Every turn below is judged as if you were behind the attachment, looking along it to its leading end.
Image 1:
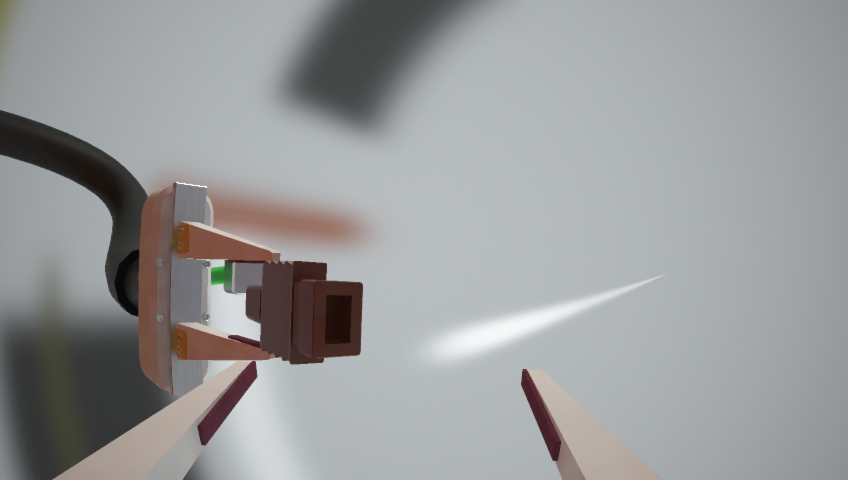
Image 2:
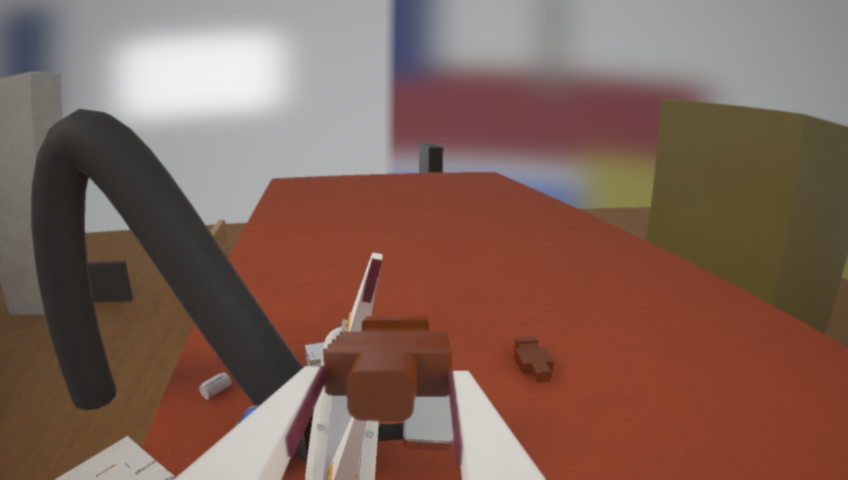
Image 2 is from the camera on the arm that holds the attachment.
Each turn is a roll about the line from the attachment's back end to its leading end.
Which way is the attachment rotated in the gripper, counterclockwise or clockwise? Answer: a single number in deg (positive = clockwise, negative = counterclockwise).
-1.4
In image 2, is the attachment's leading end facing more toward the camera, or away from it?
Away
